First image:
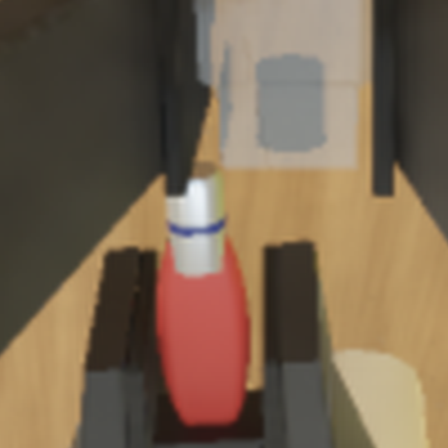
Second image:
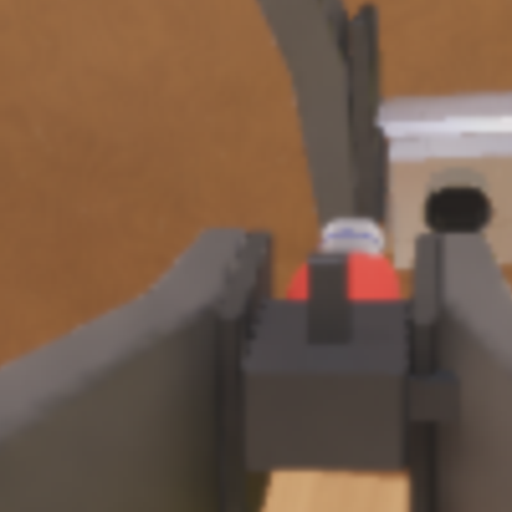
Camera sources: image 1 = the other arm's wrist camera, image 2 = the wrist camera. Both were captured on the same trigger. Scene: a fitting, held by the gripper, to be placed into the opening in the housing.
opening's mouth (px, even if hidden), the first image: (291, 137)
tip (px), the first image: (193, 170)
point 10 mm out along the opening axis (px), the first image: (294, 224)
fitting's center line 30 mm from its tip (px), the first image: (209, 414)
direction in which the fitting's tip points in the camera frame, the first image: [-0.02, -0.94, -0.33]
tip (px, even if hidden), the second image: (353, 238)
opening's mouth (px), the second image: (457, 212)
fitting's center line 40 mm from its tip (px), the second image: (328, 393)
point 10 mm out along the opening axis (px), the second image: (457, 241)
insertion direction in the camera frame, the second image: [-0.01, -0.28, 0.96]
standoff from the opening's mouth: 4 mm
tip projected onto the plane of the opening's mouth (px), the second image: (355, 225)
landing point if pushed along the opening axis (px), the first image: (191, 133)
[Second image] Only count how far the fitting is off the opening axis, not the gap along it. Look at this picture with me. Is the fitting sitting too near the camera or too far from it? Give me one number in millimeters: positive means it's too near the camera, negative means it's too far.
-2 mm
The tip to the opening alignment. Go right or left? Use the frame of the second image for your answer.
right
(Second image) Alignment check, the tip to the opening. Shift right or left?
right
